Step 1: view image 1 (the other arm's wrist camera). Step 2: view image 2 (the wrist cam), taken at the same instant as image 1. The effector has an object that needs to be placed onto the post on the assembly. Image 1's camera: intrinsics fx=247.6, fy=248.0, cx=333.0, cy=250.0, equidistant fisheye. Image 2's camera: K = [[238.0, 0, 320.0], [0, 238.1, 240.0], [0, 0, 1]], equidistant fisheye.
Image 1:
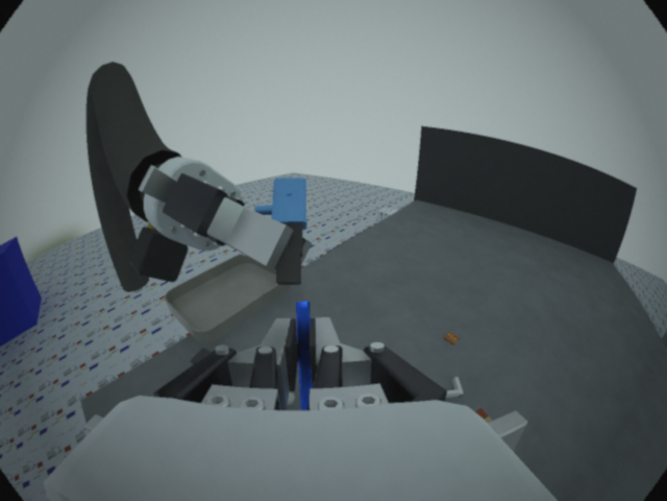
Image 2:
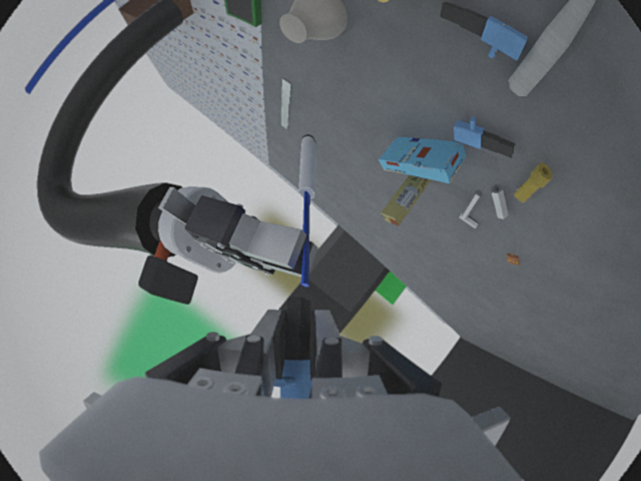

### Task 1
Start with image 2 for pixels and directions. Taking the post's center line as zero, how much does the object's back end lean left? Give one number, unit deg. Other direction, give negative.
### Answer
0

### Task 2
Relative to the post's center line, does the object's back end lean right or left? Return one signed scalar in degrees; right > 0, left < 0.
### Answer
0

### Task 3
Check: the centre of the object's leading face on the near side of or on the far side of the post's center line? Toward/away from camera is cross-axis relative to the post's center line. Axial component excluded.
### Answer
Near side

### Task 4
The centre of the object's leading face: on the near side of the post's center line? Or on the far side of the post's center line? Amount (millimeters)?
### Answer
5.9 mm to the near side

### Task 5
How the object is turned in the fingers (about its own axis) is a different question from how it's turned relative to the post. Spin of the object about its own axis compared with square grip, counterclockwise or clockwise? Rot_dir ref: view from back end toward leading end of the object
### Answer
Counterclockwise
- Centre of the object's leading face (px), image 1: (289, 283)
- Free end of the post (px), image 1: (302, 302)
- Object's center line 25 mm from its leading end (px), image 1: (289, 236)
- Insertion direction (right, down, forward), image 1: [0.05, 0.96, -0.28]
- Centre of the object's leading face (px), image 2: (299, 299)
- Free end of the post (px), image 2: (305, 285)
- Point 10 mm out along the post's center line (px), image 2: (304, 302)
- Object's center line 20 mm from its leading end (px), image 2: (298, 338)
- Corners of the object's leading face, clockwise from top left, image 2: (286, 297), (301, 296), (311, 300), (297, 301)
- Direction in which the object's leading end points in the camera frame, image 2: [-0.01, -0.90, 0.44]
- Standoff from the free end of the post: 9.3 mm
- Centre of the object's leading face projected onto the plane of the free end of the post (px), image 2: (299, 281)
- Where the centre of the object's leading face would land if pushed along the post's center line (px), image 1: (289, 302)
